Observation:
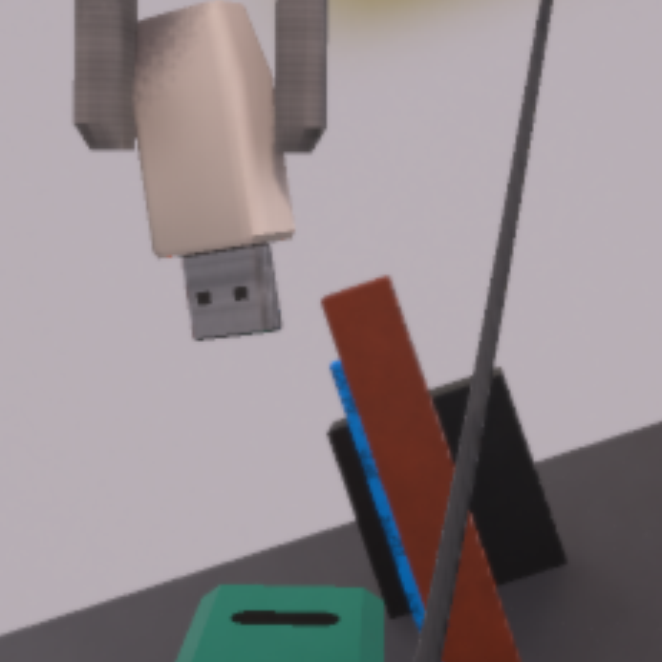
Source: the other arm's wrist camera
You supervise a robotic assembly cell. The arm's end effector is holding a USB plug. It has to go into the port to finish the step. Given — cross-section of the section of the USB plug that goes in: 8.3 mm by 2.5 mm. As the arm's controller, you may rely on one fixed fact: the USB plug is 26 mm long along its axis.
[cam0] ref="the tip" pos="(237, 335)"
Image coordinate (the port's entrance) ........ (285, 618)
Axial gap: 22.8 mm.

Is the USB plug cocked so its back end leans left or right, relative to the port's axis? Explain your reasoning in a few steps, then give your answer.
Tip at (237, 335)
20 mm back along its center line: (201, 89)
If it were straight, that would be at (240, 84)
The difference has a component of 39.6 px left
At about 12.58 px/mm, that's 39.6 / 12.58 = 3.1 mm
Its back end leans asin(3.1 / 20) = 9° that way, so its tip points right
Answer: left
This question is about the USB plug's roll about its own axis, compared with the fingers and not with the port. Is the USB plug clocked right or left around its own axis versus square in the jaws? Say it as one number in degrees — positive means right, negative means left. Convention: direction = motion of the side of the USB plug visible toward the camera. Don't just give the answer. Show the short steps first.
Across its tip, its midline runs from (196, 340) to (279, 330)
Square in the fingers, that would run from (186, 342) to (288, 327)
So it's rolled about 29° left
Answer: -29
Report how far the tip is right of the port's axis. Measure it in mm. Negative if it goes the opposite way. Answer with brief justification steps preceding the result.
Tip at (237, 335), port at (285, 618)
Gap along the axis ≈ 22.8 mm
Pushed straight in, it lands at (233, 616)
Its miss has a component of 51.6 px left
Scale that way ≈ 12.45 px/mm
Offset = 51.6 / 12.45 = 4.1 mm
Answer: -4.1
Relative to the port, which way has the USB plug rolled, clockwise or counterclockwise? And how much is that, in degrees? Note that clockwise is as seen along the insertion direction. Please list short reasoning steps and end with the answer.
Across its tip, its midline runs from (196, 340) to (279, 330)
Matched to the port, that would run from (186, 342) to (288, 327)
So it's rolled about 29° clockwise
Answer: clockwise, 29°
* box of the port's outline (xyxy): [230, 610, 339, 625]
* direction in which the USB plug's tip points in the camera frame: [0.15, 0.99, -0.04]
